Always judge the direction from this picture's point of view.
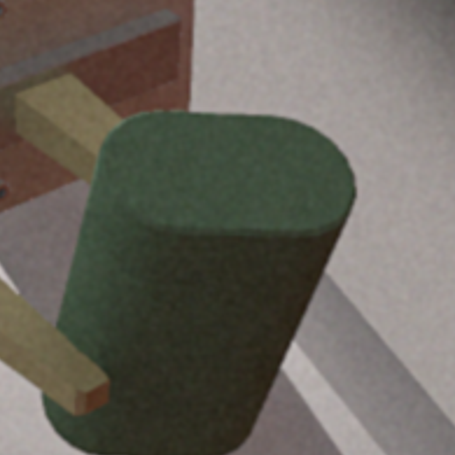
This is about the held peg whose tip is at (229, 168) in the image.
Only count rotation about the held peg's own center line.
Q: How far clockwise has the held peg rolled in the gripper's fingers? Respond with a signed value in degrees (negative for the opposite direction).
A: 31

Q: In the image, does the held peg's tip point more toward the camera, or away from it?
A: toward
